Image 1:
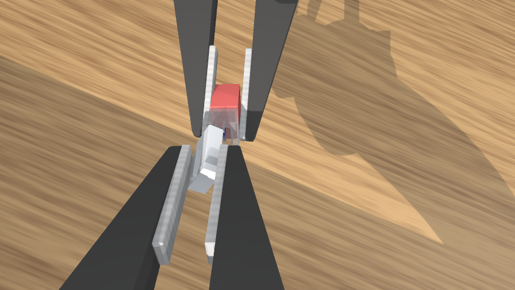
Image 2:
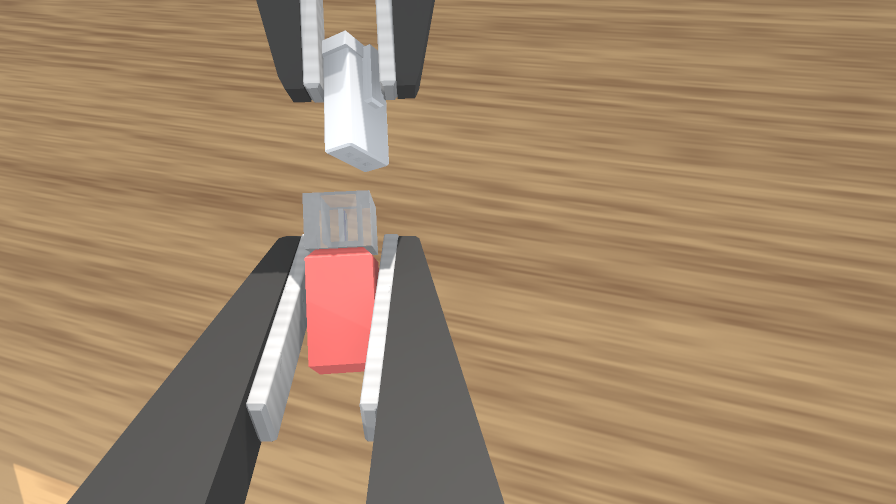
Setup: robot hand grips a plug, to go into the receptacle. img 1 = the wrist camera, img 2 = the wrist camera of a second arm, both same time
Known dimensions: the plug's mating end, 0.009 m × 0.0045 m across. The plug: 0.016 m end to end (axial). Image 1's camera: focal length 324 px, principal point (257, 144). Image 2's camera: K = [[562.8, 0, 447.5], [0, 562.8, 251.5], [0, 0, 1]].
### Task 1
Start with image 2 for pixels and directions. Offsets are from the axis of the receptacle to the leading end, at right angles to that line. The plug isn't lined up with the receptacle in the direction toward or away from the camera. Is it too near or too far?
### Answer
Too near

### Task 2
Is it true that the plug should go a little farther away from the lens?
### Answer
Yes

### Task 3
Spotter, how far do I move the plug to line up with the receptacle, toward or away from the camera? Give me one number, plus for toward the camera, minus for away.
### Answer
-5.6 mm

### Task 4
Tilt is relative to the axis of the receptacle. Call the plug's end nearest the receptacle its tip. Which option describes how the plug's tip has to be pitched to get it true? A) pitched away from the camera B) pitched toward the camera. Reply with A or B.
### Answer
A

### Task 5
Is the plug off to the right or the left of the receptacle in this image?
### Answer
The right
